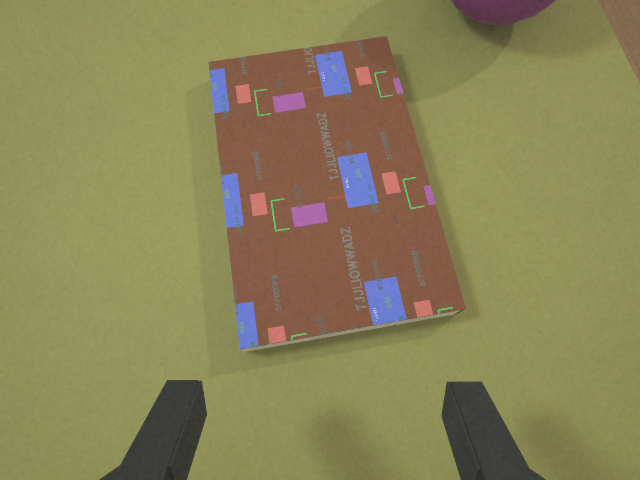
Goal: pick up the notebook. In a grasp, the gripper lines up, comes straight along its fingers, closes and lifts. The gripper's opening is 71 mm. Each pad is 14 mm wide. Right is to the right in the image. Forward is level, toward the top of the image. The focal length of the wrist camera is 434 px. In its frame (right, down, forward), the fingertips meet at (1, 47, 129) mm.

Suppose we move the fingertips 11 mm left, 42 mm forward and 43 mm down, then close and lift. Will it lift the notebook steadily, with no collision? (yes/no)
no
